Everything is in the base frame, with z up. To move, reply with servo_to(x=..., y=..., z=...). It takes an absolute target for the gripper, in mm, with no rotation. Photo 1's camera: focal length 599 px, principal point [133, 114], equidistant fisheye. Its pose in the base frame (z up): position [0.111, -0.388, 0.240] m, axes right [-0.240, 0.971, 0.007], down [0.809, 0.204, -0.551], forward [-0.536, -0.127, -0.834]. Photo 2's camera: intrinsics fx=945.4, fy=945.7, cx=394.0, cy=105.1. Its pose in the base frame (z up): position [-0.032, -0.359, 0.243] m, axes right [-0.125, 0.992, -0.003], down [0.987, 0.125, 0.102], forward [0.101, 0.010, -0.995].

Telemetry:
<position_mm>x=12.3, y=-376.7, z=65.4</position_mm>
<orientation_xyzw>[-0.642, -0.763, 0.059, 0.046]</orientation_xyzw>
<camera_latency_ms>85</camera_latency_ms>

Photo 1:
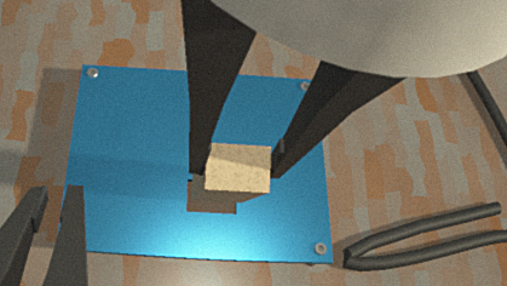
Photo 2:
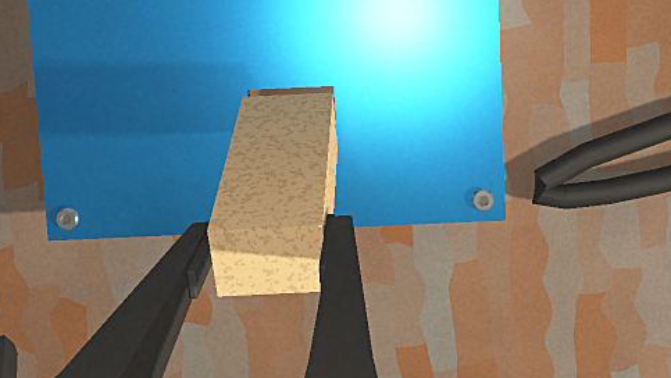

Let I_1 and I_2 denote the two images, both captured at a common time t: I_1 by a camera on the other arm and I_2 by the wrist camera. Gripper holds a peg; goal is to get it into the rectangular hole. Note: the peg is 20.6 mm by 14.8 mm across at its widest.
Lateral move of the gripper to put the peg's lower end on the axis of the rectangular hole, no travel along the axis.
servo_to(x=12.7, y=-377.5, z=65.4)
